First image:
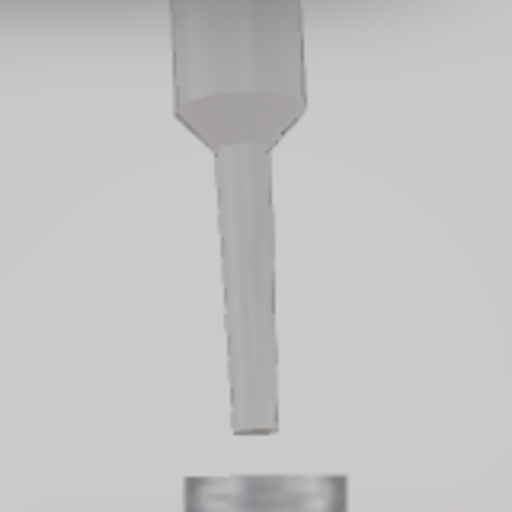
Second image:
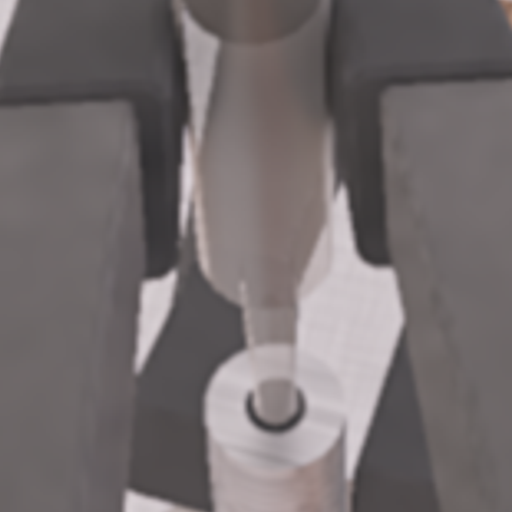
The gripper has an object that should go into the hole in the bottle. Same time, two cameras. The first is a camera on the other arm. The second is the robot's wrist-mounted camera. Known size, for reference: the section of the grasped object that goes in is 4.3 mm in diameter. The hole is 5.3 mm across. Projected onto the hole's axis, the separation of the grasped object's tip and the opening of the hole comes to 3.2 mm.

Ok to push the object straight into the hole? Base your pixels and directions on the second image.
No. Tilt the object's rear end 6.1° to the far side, pivoting on its leading end. Shift the object 1.9 mm to the far side. Then guide it straight in.
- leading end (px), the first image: (256, 432)
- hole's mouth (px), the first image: (265, 475)
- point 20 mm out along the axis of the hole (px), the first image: (260, 200)
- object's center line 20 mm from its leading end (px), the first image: (243, 167)
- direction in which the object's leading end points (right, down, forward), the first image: [0.05, 0.99, -0.13]
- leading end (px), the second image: (275, 404)
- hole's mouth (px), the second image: (275, 405)
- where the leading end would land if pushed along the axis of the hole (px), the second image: (276, 426)
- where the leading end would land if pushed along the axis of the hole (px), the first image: (256, 476)
